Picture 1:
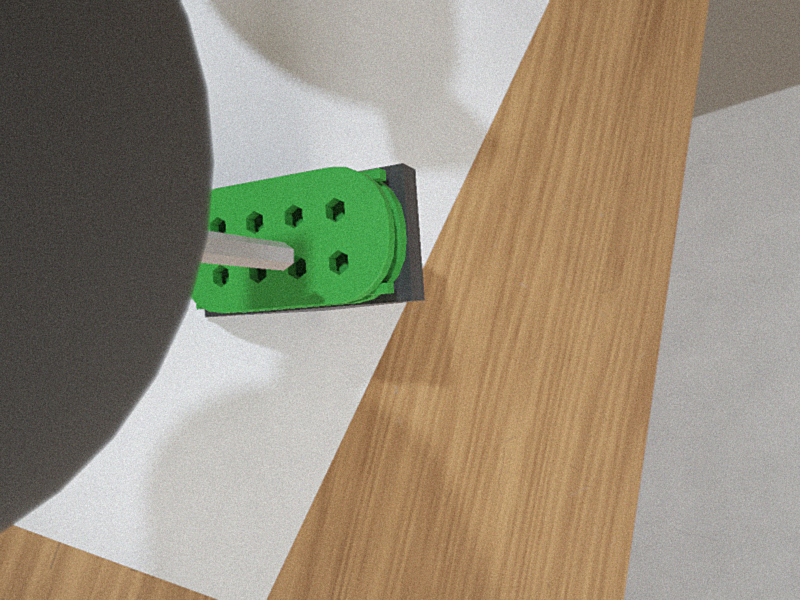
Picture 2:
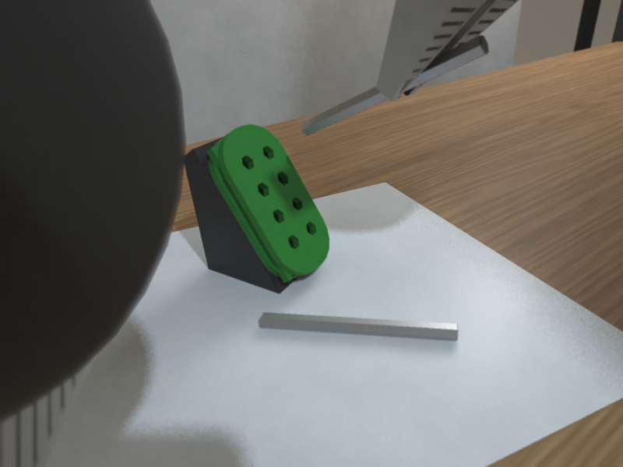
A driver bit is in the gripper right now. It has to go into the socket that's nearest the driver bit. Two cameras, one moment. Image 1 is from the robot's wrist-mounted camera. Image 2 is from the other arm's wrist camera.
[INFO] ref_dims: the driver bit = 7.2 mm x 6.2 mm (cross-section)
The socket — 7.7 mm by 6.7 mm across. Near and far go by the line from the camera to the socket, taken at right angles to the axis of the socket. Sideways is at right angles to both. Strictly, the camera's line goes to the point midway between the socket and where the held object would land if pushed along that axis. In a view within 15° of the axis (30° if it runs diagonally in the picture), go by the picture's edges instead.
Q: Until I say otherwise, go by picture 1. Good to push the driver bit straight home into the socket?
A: Not yet. Swing the driver bit's back end 6 degrees nearer to the camera, pivoting on its tip. Roll it 4 degrees anticlockwise, as seen from its back end. Then push it straight in.
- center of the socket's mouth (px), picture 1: (338, 262)
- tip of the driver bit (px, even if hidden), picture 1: (284, 256)
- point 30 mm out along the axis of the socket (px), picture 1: (280, 256)
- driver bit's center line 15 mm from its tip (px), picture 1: (243, 251)
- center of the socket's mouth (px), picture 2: (268, 152)
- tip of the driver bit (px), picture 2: (305, 129)
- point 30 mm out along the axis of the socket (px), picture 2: (308, 126)
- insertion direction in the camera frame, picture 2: [-0.69, 0.25, 0.68]
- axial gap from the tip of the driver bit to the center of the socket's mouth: 28 mm
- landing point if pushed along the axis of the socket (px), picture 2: (268, 152)
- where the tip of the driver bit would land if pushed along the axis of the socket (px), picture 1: (338, 262)
